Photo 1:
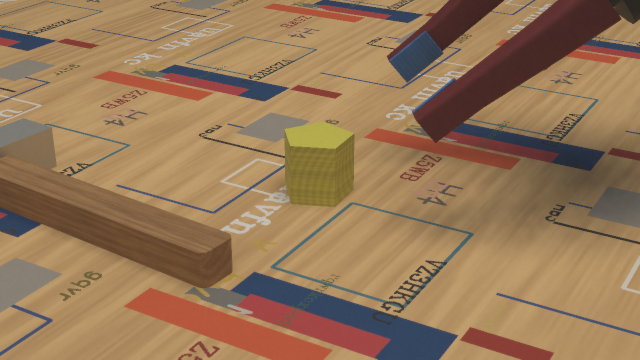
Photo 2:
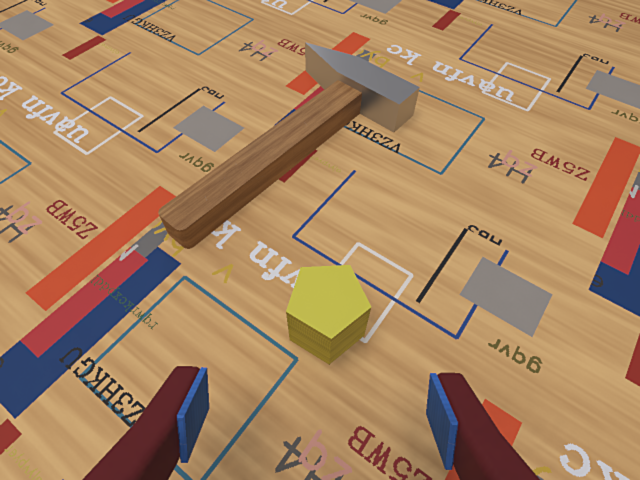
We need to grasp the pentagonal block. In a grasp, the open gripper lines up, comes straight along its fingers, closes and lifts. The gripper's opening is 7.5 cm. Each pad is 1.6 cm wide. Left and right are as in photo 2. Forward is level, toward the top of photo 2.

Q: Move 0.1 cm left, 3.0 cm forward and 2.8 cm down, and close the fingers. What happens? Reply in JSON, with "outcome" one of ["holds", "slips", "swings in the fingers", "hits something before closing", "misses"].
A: {"outcome": "slips"}

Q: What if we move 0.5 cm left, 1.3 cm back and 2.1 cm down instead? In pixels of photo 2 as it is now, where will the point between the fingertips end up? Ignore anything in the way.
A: [304, 441]

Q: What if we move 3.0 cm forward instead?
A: [318, 311]

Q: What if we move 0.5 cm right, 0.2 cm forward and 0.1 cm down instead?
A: [331, 385]

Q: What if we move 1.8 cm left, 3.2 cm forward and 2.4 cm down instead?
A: [275, 331]

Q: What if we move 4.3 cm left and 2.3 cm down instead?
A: [206, 406]

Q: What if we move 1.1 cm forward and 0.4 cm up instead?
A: [318, 353]
